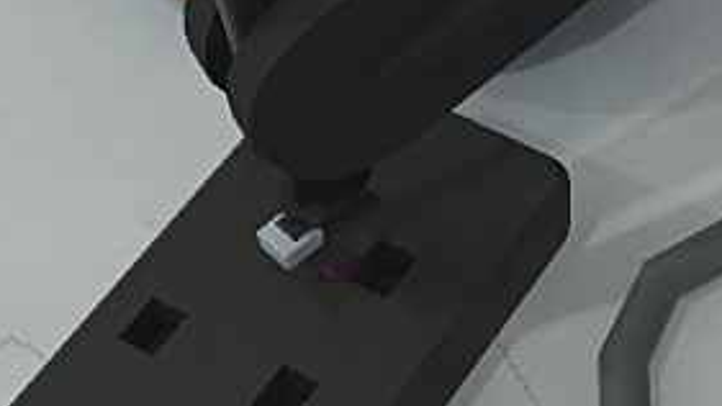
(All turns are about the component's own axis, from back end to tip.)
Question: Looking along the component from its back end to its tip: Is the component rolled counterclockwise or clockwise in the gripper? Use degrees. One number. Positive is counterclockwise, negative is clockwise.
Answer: 14.7
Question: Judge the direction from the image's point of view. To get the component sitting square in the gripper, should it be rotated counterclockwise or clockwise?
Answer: Clockwise
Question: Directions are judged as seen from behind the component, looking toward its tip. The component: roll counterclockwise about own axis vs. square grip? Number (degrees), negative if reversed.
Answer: 14.7
